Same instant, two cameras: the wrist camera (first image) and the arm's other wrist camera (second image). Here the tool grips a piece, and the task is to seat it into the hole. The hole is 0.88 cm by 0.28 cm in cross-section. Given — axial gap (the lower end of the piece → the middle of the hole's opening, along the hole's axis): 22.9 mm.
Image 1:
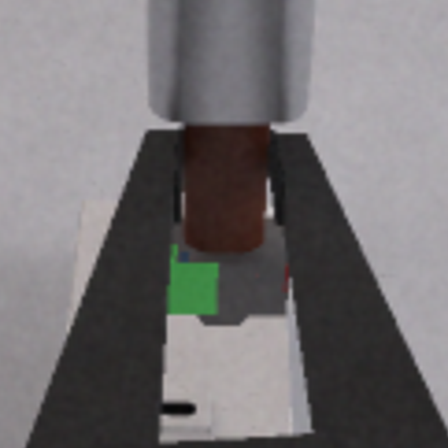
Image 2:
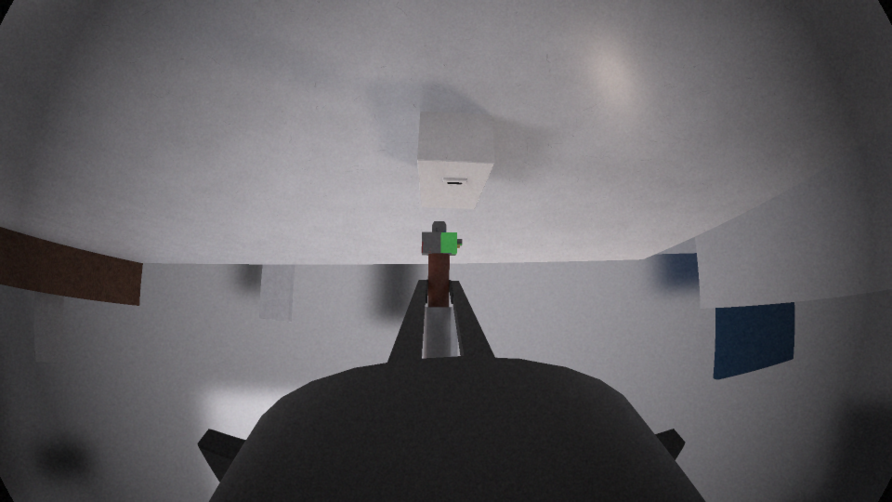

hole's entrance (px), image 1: (169, 408)
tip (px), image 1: (222, 322)
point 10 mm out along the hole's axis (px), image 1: (168, 372)
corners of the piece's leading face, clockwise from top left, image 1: (202, 318), (241, 319), (241, 326), (202, 325)
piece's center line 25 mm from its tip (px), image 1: (225, 202)
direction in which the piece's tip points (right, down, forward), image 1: [-0.03, 0.82, 0.57]
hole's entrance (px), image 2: (454, 183)
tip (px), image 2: (439, 221)
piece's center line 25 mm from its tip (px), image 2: (438, 267)
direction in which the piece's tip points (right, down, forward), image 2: [0.01, -0.99, 0.16]
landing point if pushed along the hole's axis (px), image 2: (440, 182)
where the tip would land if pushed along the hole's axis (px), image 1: (218, 410)
